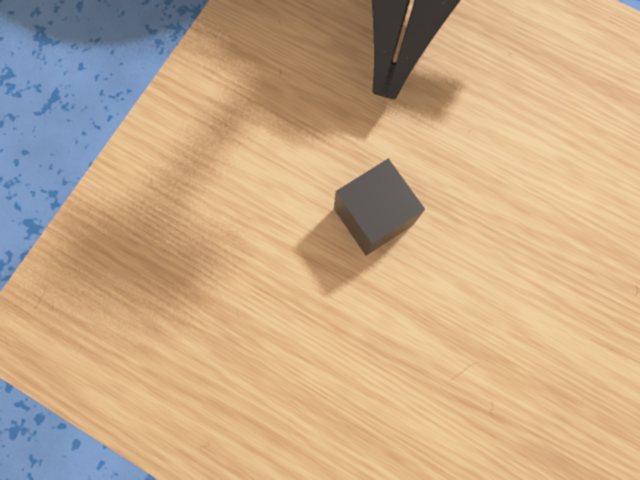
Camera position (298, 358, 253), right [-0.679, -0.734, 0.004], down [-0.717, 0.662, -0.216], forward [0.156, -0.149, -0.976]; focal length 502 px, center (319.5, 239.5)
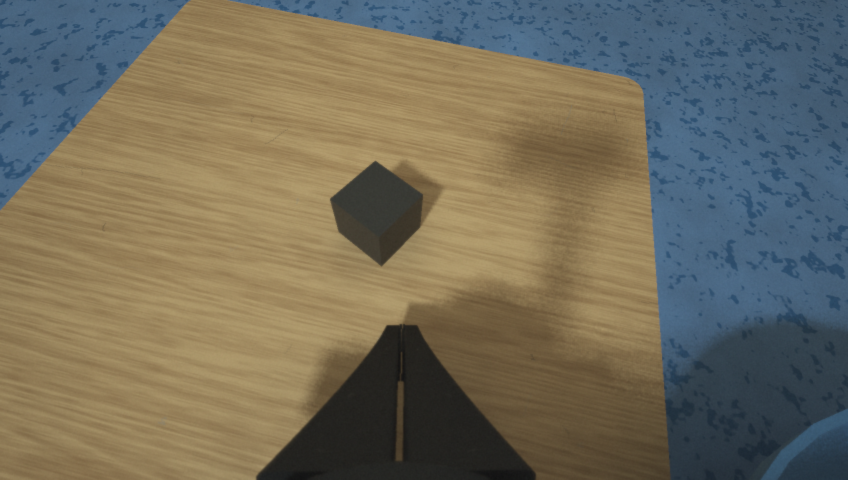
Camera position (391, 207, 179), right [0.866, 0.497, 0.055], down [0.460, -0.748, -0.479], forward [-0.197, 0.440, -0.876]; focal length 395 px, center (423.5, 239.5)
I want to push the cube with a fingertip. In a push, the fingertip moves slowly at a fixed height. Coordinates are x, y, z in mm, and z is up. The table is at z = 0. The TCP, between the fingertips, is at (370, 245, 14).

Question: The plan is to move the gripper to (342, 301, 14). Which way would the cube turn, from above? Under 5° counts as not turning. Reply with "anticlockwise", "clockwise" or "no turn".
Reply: anticlockwise
